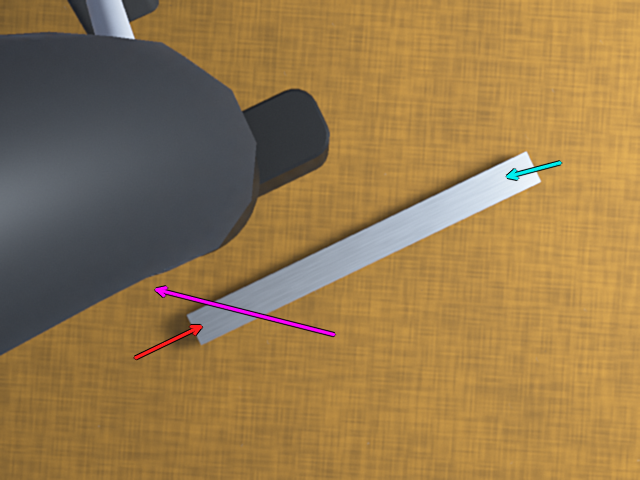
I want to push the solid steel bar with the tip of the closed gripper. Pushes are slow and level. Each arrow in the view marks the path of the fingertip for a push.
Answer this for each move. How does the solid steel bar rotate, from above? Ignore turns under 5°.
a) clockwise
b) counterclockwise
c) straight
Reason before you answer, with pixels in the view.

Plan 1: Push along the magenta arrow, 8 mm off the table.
Center of mass: [363, 248]
Path: [333, 334] to [157, 289]
Looking along the push, its line passes 51 mm left of the center of mass.
Pushing on the left turns it clockwise.
Answer: a
